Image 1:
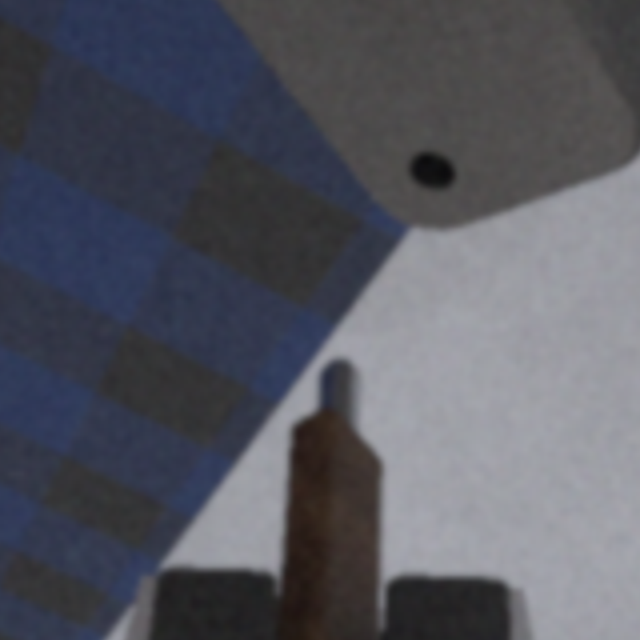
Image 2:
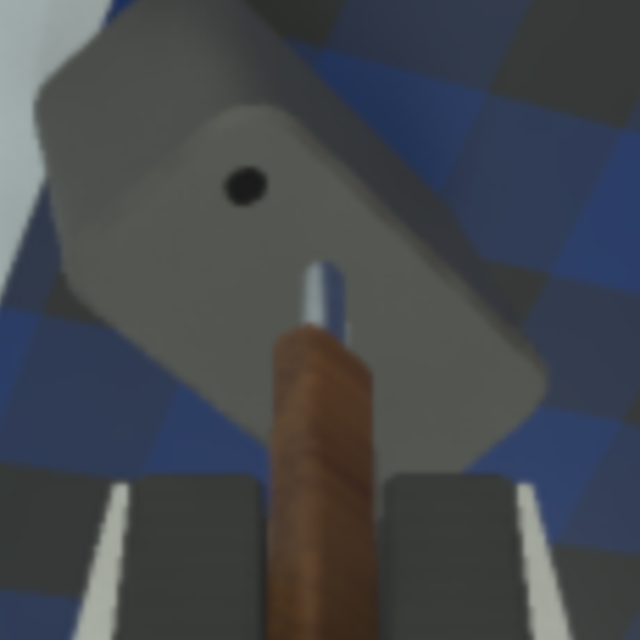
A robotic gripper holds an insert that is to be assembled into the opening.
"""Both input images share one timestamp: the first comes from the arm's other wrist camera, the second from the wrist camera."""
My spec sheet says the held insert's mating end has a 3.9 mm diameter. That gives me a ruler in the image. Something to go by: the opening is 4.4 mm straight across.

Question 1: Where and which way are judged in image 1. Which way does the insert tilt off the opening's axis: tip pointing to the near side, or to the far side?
Far side
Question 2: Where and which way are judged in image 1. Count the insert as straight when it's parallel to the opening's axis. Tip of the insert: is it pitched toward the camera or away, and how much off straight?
Away, 14.3°
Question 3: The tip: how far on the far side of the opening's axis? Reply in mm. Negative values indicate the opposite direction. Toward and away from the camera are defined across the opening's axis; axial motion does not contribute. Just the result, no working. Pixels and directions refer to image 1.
3.9
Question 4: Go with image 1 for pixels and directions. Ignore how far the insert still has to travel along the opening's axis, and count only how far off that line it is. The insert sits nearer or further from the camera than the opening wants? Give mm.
Further, 3.9 mm.
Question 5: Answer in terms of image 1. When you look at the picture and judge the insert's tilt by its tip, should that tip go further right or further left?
The tip should go further right.
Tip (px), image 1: (340, 368)
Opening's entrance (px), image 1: (432, 171)
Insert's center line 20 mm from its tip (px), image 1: (333, 534)
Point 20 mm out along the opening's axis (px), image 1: (371, 342)
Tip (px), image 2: (323, 270)
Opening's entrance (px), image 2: (245, 186)
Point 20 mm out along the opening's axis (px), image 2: (294, 303)
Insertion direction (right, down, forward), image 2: [-0.25, -0.44, 0.86]
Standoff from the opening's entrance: 20.7 mm
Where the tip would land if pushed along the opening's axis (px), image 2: (269, 152)
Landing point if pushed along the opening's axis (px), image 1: (403, 195)
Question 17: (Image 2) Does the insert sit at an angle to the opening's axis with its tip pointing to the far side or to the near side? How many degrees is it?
6.5° to the near side
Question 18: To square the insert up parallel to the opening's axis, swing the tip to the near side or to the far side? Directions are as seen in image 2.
Far side
